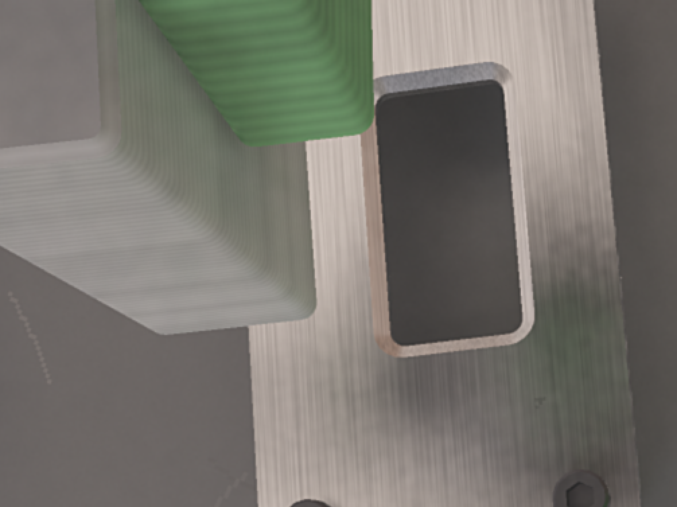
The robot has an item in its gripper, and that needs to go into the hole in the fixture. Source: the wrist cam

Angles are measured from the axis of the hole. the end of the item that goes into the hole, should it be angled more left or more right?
right
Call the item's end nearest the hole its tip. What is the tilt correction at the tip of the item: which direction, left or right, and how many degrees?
Right, 4°
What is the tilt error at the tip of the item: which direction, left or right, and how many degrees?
Left, 4°
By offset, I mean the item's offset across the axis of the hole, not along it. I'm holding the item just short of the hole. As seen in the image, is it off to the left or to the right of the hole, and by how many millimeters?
To the left, 10.3 mm
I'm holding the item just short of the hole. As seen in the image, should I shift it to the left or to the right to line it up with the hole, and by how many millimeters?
To the right, 10.3 mm
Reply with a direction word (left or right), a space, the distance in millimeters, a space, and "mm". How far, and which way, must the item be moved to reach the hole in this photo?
right 10.3 mm
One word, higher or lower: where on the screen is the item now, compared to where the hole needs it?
lower
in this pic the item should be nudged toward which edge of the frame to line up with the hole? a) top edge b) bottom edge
a
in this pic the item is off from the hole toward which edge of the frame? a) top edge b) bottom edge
b
